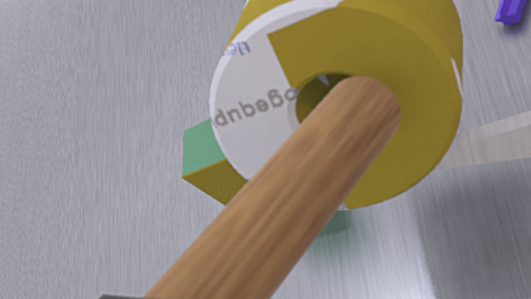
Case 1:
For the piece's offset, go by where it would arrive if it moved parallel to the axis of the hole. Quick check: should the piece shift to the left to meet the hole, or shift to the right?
It should shift to the left.

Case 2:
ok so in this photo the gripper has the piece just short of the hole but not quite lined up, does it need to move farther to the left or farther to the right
farther to the left

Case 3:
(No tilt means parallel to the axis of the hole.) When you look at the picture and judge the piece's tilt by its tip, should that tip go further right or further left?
The tip should go further left.

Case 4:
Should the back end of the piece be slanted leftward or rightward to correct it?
It should be slanted rightward.

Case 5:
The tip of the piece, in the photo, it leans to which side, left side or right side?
right

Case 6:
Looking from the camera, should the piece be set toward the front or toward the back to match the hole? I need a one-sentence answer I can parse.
It should be set toward the back.
